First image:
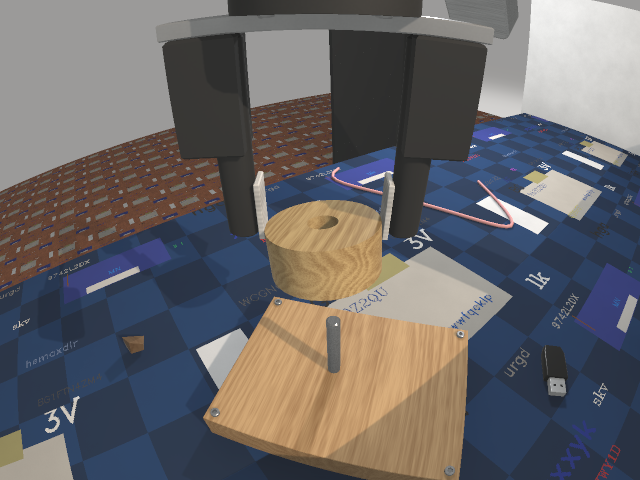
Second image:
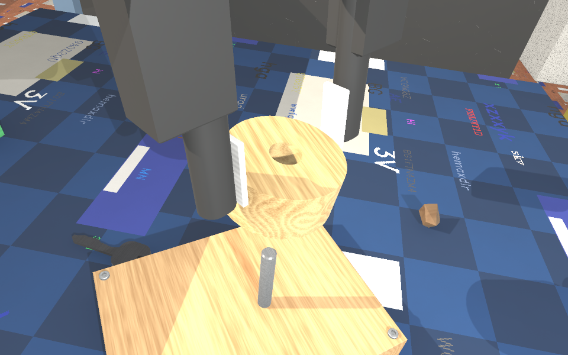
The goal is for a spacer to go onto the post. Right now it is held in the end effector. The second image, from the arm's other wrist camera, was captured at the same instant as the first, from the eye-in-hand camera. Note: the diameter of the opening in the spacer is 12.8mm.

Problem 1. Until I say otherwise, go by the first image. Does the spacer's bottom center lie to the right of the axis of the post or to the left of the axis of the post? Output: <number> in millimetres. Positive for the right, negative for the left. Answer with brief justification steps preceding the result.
Bottom at (326, 267), post at (333, 320)
Gap along the axis ≈ 35.2 mm
Pushed straight on, it lands at (328, 322)
Its miss has a component of 4.6 px to the left
Scale that way ≈ 2.01 px/mm
Offset = 4.6 / 2.01 = 2.3 mm
So: -2.3
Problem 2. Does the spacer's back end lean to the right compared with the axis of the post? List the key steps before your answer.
Bottom at (326, 267)
20 mm back along its center line: (323, 225)
If it were straight, that would be at (325, 228)
The difference has a component of 2.5 px to the left
At about 2.49 px/mm, that's 2.5 / 2.49 = 1.0 mm
Its back end leans asin(1.0 / 20) = 3° that way, so its bottom points to the right
So: No
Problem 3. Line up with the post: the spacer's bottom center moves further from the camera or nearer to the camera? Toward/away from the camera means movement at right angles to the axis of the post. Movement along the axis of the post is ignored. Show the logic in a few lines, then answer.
The first image: bottom at (326, 267), post at (333, 320)
The second image: bottom at (275, 193), post at (269, 252)
Let g be the gap along the axis, d the offset away from the first image's camera, and s the offset to the right in the first image
s ≈ -2.3 mm
In the first image it looks 22.6 mm out along the axis: 0.68 g + 0.73 d + 0.01 s = 22.6
In the second image it looks 24.1 mm out along the axis: 0.62 g - 0.54 d - 0.57 s = 24.1
Solving: g = 35.2 mm, d = -1.8 mm
So: Further
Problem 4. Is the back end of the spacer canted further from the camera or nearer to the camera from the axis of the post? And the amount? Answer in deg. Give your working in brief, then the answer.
If it were straight, the spacer would be seen about 51° from end-on
It's seen about 58° from end-on
Its back end leans 58 - 51 = 7° further from the camera, so its bottom points nearer to the camera
So: 7 deg further
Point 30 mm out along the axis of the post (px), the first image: (332, 274)
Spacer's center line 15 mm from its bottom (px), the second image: (282, 166)
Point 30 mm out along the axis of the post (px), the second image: (273, 207)
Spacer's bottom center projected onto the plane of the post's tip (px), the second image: (270, 247)
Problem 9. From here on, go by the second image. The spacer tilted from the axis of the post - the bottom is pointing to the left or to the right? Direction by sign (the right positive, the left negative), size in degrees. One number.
-6
